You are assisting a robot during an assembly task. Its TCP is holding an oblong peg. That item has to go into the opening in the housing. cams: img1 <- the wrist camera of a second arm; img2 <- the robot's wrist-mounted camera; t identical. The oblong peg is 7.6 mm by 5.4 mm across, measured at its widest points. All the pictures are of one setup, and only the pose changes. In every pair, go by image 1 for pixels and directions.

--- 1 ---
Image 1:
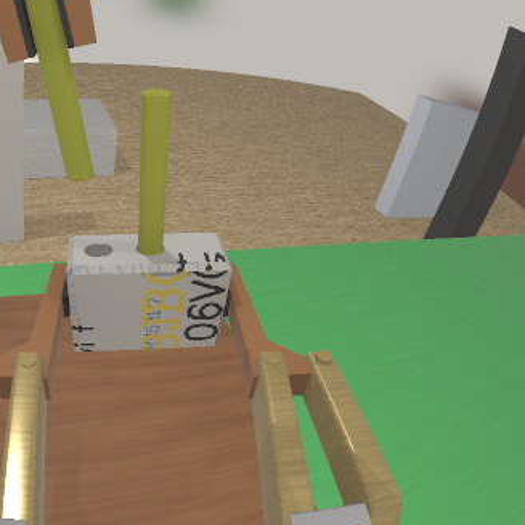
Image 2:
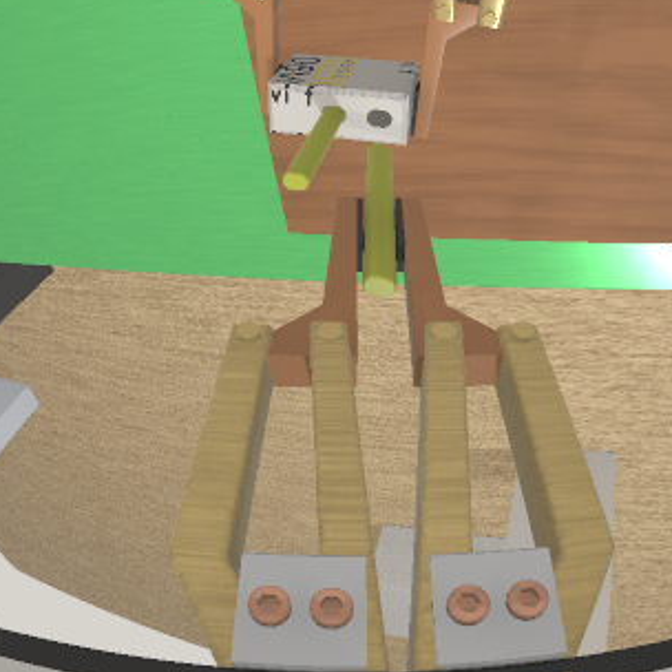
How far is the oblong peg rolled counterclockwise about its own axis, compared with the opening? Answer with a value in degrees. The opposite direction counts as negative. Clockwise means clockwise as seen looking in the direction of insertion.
-17.7
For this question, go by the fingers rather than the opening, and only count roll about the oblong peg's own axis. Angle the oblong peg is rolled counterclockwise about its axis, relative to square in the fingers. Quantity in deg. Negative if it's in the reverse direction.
-18.5
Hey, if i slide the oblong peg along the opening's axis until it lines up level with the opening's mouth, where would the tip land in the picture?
[85, 250]

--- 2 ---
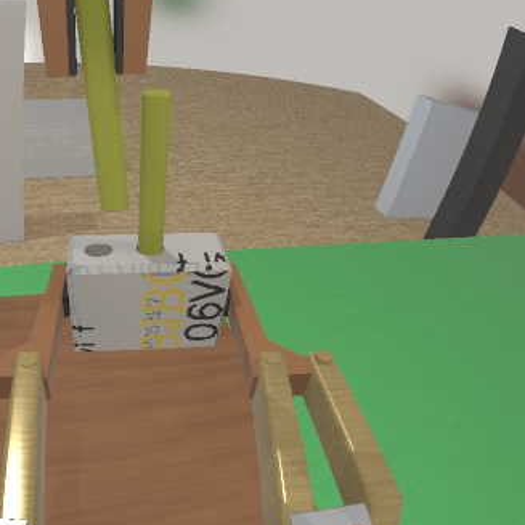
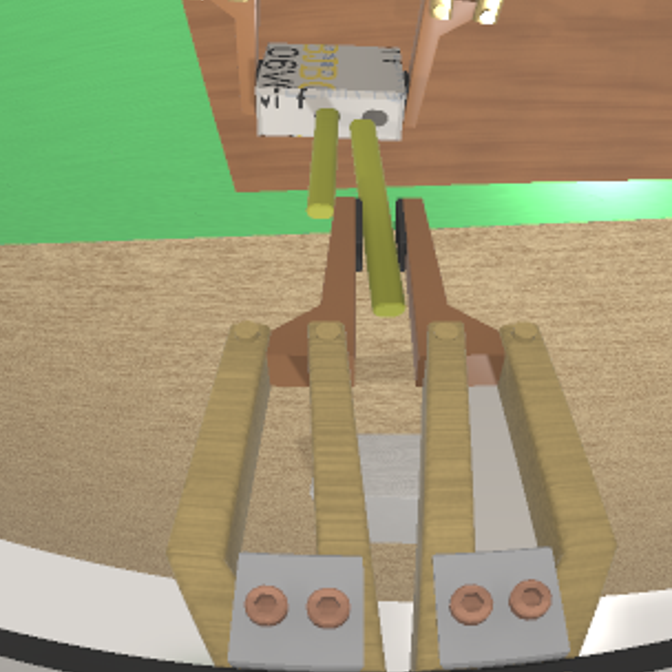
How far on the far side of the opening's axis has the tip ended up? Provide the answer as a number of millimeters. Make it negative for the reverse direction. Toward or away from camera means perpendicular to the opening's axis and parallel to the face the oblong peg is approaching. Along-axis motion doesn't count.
-10.7
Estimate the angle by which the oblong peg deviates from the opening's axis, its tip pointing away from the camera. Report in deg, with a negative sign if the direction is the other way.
-5.6
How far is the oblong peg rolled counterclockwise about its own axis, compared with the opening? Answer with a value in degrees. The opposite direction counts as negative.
-4.0
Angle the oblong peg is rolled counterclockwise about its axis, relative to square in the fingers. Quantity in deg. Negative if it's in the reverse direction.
-6.5
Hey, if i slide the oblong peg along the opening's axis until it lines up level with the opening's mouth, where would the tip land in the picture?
[116, 272]

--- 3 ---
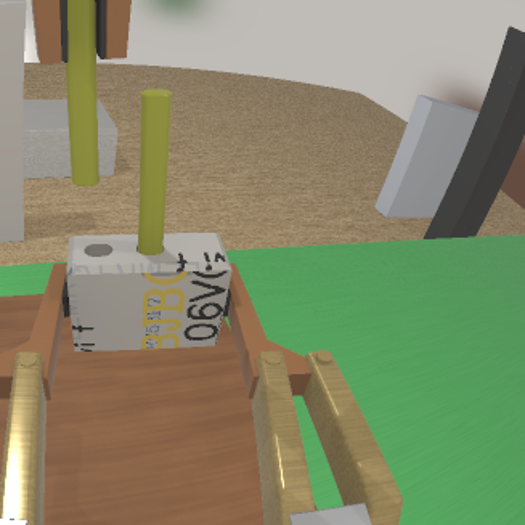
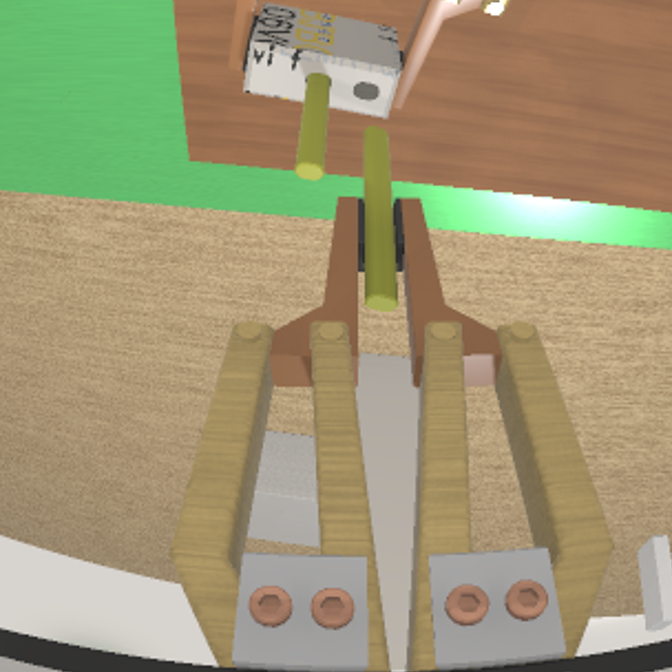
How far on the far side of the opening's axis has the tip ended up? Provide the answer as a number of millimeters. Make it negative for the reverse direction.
1.5
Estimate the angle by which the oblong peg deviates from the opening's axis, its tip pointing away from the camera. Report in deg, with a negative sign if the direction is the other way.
-1.0
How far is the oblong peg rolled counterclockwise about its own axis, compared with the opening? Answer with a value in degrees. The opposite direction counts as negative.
-8.0
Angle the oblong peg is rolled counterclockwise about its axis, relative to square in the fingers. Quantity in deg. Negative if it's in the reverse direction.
-20.3
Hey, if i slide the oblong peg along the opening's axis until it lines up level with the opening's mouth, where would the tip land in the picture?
[89, 247]

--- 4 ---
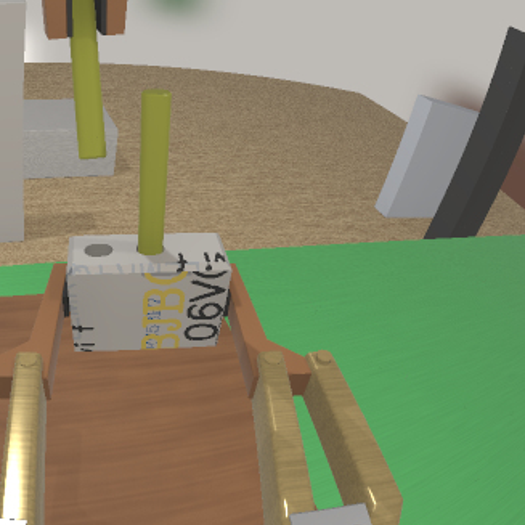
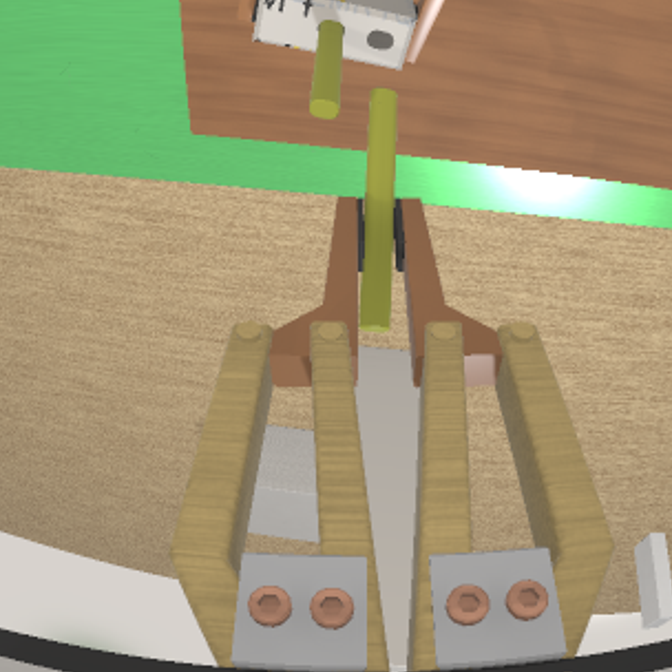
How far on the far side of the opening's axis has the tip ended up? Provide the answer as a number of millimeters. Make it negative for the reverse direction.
2.4
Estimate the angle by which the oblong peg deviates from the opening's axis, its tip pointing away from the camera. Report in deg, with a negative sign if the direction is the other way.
-27.9
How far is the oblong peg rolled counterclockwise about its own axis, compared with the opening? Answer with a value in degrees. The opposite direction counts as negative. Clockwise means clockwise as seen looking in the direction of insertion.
-4.0
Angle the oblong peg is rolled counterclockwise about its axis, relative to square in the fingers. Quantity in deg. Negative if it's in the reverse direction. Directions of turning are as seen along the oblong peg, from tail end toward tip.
-16.2
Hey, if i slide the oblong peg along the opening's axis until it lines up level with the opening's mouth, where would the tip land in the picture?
[96, 245]

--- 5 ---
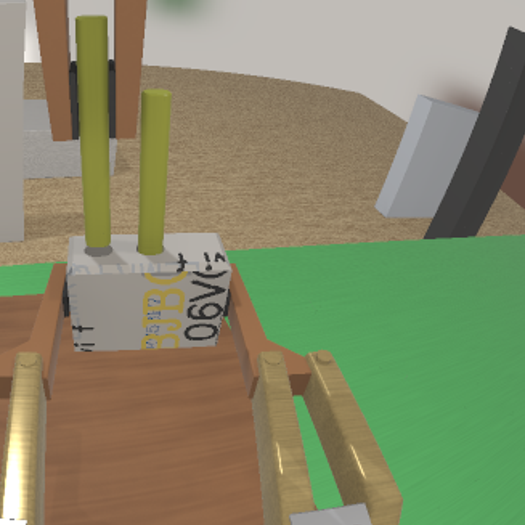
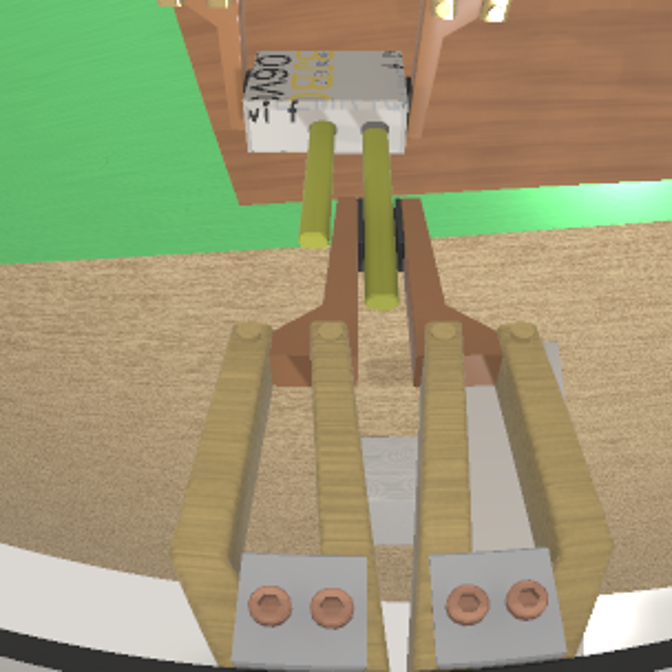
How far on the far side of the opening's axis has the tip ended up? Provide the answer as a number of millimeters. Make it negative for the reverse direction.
0.0
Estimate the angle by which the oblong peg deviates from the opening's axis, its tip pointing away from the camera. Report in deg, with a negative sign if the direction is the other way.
0.0
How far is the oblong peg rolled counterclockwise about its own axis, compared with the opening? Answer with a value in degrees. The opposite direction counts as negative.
0.0
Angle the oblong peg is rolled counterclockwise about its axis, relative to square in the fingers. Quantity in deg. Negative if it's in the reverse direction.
0.0
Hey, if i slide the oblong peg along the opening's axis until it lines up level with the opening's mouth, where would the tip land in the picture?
[98, 250]

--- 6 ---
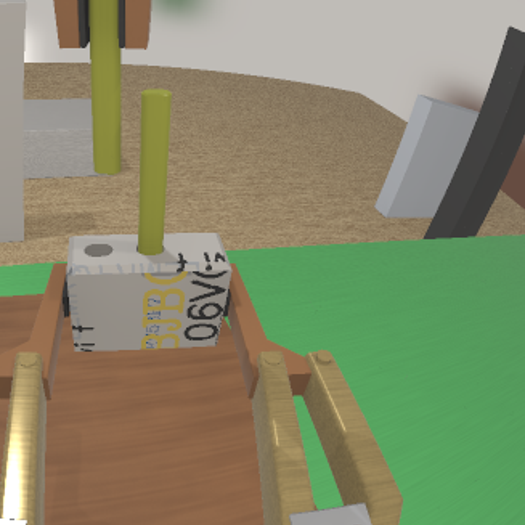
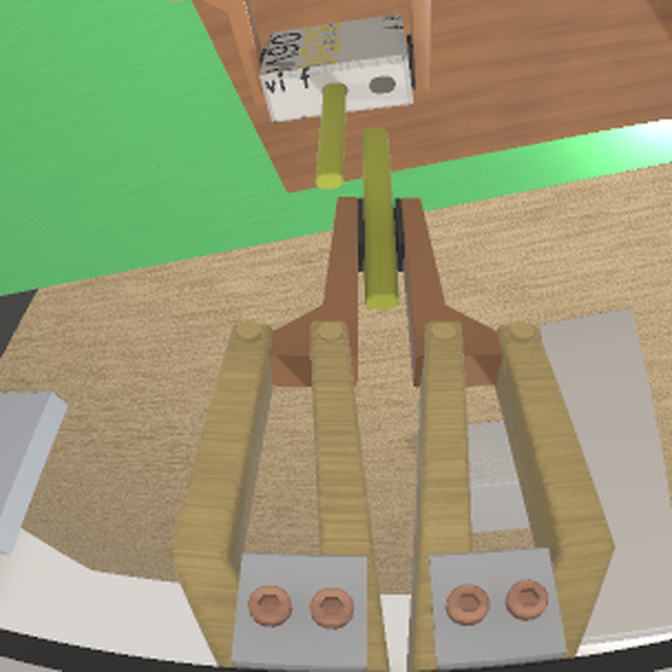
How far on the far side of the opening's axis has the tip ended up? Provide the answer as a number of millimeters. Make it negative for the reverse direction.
2.5
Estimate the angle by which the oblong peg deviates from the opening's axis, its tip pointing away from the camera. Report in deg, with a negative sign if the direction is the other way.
0.0
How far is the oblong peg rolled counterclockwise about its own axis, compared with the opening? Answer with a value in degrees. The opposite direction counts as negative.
-9.3
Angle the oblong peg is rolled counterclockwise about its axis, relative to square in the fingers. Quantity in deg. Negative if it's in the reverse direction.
0.0
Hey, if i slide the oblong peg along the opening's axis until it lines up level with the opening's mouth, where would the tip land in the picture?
[109, 244]
